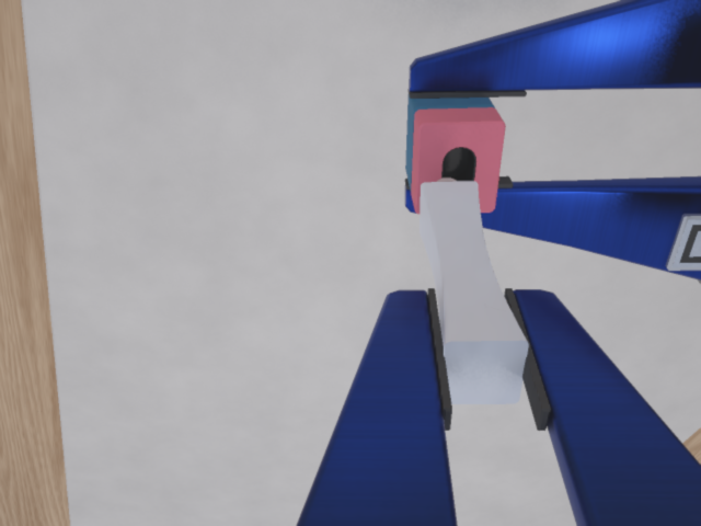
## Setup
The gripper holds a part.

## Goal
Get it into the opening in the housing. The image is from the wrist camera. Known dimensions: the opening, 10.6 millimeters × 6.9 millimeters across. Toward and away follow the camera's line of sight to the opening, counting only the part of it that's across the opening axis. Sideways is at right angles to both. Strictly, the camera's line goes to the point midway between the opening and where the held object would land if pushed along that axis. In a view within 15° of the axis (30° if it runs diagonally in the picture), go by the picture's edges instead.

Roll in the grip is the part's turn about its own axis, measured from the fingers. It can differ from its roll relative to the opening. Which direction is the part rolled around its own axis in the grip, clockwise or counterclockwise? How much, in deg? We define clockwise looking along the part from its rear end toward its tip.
1 deg counterclockwise

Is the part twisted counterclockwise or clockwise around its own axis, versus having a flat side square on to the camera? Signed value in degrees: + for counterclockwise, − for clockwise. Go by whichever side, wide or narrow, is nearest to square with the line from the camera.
-13

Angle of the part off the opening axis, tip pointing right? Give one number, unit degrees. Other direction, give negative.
+3

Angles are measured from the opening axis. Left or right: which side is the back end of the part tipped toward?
Left

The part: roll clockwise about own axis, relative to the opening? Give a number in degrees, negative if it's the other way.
-1

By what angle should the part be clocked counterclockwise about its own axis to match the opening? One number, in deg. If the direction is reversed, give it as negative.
-1

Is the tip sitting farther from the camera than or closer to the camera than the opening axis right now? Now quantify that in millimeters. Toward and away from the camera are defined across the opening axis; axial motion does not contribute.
4 mm farther
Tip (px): (444, 193)
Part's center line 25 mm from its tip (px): (457, 254)
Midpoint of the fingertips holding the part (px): (468, 297)
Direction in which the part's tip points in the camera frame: [0.03, -0.57, 0.82]

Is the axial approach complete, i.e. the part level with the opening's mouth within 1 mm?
Yes
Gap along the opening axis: 0 mm
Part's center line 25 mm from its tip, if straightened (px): (464, 254)
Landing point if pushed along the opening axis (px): (444, 192)
